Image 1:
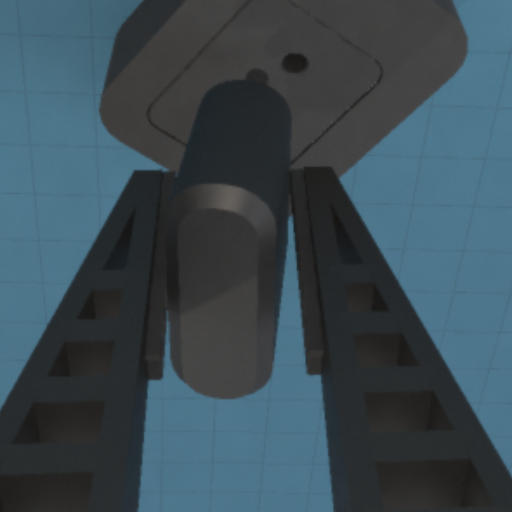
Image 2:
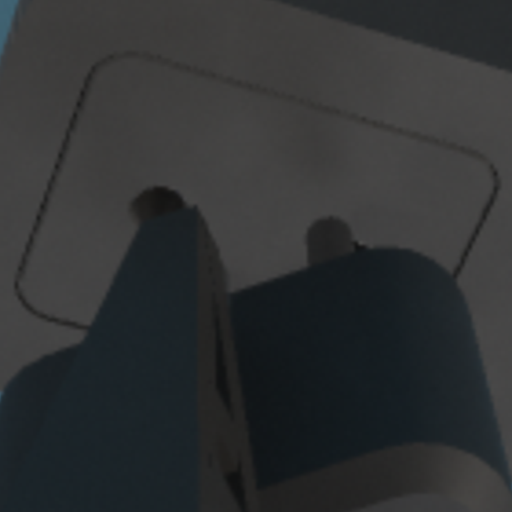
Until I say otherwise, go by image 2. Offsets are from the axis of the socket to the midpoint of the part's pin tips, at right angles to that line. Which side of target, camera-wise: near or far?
Near.
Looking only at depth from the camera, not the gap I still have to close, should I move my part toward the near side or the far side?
Toward the far side.
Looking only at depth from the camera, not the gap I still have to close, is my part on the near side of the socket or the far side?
It's on the near side.
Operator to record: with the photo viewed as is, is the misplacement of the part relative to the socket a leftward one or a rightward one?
Leftward
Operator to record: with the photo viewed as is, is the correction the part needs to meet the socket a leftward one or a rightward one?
Rightward
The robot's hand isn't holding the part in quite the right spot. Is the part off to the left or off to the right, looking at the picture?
It's off to the left.
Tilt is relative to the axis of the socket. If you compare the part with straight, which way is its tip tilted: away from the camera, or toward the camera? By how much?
Away from the camera, 9 degrees
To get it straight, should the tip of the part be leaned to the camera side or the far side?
Lean it 9° to the camera side.
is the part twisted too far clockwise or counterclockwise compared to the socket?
counterclockwise
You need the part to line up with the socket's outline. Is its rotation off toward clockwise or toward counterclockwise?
It's off toward counterclockwise.
